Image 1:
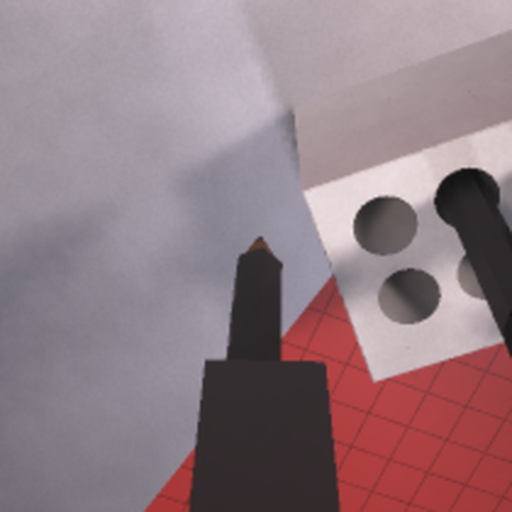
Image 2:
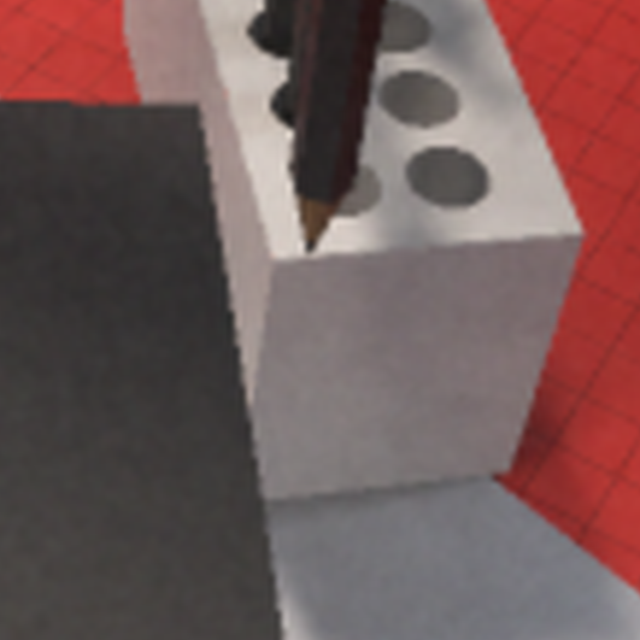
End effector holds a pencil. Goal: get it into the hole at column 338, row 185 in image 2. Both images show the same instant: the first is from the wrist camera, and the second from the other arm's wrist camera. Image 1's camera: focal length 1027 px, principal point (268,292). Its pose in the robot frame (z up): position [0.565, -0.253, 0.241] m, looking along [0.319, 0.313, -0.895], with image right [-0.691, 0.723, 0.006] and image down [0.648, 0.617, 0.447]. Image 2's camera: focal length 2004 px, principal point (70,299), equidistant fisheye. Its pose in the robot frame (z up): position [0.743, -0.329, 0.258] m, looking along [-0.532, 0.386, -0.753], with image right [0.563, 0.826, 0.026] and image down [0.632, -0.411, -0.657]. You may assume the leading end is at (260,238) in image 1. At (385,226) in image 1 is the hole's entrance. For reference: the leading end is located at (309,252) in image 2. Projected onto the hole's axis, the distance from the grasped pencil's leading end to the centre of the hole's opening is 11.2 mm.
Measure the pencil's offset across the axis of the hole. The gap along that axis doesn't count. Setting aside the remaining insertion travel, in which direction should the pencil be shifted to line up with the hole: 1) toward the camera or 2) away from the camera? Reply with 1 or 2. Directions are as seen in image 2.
2
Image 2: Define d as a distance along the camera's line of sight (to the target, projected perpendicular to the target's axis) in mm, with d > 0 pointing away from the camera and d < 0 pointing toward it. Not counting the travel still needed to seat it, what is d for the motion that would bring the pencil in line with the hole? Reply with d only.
24.3
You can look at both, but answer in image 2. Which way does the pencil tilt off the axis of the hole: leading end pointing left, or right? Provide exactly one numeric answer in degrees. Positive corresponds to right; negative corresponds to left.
0
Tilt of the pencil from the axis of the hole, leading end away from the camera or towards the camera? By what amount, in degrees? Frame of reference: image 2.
Away, 1 degree
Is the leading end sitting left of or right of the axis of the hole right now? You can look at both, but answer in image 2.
Left
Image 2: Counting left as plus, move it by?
-2.3 mm
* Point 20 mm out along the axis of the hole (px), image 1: (397,269)
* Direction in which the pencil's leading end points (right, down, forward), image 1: [0.02, -0.44, 0.90]
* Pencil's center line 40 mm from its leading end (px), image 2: (345,23)
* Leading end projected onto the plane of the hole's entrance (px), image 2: (300,309)
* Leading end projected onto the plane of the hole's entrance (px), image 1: (260,215)
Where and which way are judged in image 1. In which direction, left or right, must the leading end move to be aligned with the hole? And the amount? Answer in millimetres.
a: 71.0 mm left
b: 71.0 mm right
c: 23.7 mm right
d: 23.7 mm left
c
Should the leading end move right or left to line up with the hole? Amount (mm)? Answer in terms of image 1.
Right, 23.7 mm
